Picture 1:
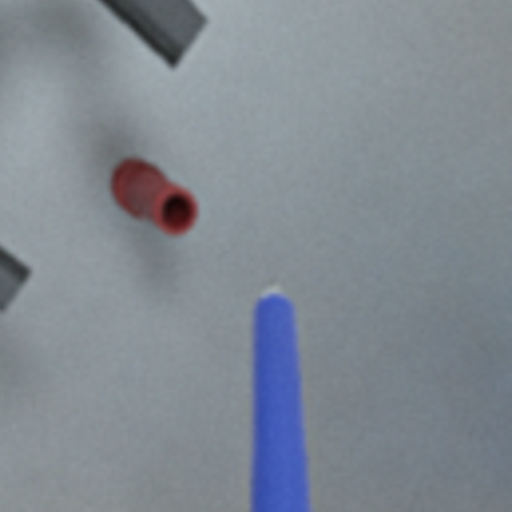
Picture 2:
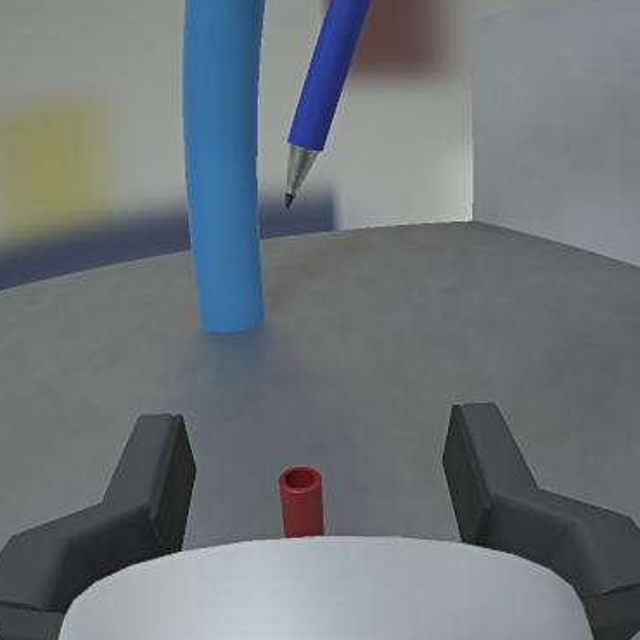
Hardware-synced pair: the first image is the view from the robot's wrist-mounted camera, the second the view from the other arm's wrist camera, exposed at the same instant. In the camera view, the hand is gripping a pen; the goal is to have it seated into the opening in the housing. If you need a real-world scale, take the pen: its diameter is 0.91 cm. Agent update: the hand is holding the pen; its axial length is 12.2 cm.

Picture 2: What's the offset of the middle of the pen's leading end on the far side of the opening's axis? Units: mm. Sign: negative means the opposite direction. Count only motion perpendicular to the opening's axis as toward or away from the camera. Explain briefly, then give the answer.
Picture 2: leading end at (286, 208), opening at (300, 478)
Picture 1: leading end at (272, 282), opening at (176, 211)
Let g be the gap along the axis, d the offset away from picture 2's camera, and s the offset to the right in picture 2
s ≈ 1.7 mm
In picture 2 it looks 66.7 mm out along the axis: 0.81 g + 0.59 d = 66.7
In picture 1 it looks 25.3 mm out along the axis: 0.3 g + 0.95 d - 0.1 s = 25.3
Solving: g = 81.6 mm, d = 1.0 mm
=> 1.0

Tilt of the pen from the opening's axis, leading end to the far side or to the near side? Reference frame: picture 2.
far side

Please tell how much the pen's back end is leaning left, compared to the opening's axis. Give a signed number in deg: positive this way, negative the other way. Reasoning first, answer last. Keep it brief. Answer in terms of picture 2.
Leading end at (286, 208)
50 mm back along its center line: (344, 19)
If it were straight, that would be at (272, 17)
The difference has a component of 69.5 px right
At about 4.27 px/mm, that's 69.5 / 4.27 = 16.3 mm
Its back end leans asin(16.3 / 50) = 19° that way, so its leading end points left
=> -19
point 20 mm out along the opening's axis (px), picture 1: (195, 223)
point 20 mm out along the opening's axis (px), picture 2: (295, 423)
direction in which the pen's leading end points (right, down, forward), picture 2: [-0.27, 0.76, 0.59]
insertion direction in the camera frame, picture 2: [0.07, 0.87, 0.49]
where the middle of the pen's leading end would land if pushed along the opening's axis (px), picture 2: (305, 475)
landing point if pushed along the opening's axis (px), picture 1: (177, 219)
